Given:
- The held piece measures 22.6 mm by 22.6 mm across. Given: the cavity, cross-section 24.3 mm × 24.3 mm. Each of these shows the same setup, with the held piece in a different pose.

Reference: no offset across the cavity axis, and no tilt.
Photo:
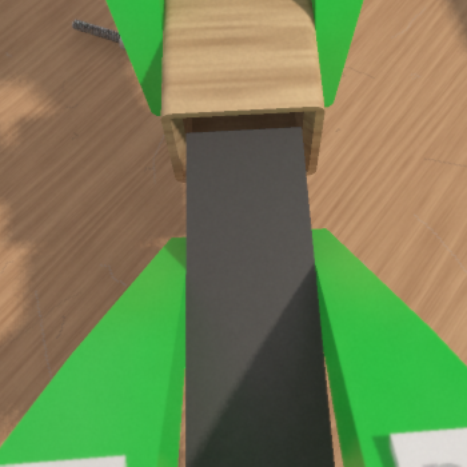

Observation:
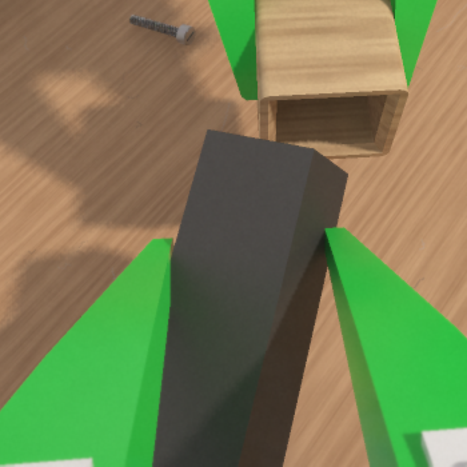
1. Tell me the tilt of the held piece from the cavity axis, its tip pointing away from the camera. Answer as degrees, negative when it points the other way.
-17
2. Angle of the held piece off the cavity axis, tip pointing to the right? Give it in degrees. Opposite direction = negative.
19
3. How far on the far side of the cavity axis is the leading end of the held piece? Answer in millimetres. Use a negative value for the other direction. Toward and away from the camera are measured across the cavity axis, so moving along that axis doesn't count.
-15.4
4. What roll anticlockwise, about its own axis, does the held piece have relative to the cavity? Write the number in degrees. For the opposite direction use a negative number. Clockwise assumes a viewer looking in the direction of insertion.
21
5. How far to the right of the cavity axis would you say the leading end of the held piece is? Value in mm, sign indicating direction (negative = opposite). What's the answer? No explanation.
-11.0
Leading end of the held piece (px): (280, 152)

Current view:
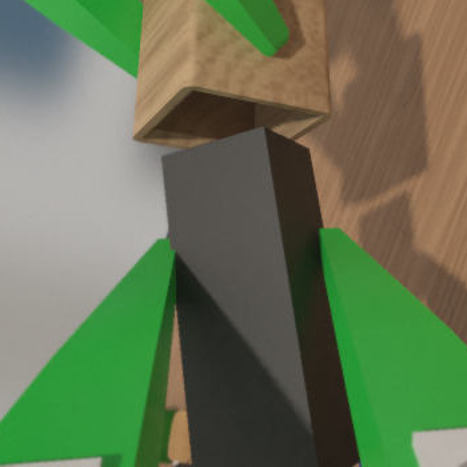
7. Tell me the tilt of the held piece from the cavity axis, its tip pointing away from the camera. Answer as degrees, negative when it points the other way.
-4
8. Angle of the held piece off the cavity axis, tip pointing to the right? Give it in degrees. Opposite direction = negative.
-8
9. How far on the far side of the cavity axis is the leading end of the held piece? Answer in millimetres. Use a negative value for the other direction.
1.0
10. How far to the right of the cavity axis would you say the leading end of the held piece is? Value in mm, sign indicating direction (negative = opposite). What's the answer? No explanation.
2.0
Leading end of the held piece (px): (238, 151)

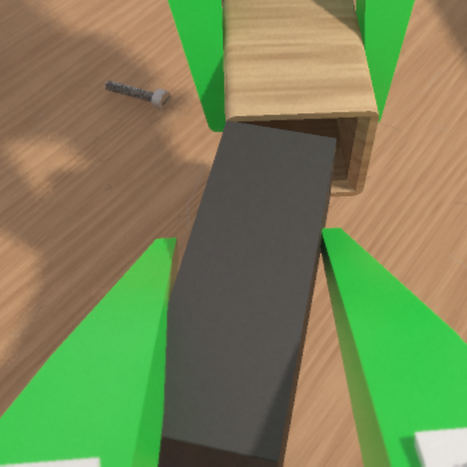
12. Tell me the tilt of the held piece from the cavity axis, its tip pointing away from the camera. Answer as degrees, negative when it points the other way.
1
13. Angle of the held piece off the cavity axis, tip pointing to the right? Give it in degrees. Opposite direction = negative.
16
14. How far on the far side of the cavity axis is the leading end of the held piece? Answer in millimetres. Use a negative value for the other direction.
-4.5
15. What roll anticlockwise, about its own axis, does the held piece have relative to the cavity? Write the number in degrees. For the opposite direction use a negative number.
2
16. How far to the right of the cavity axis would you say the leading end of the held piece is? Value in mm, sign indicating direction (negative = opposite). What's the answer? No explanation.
-4.1
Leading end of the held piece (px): (280, 161)

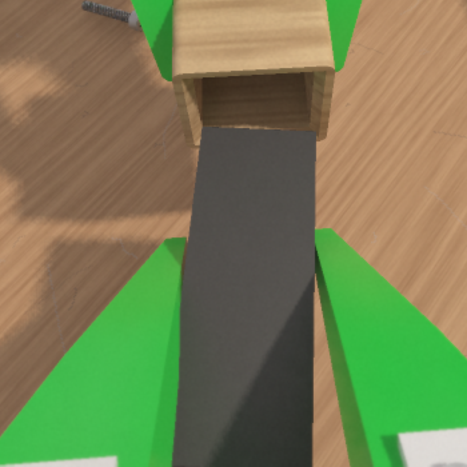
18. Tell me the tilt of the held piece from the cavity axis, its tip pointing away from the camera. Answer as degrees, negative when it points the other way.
3
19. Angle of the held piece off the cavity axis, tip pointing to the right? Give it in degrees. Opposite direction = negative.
6
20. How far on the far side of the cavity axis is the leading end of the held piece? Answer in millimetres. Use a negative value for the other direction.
5.0
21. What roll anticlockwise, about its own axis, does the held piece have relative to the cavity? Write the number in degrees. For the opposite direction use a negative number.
-1
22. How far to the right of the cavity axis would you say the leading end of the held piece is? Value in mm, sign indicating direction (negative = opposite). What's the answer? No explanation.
0.2
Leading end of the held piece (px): (259, 156)
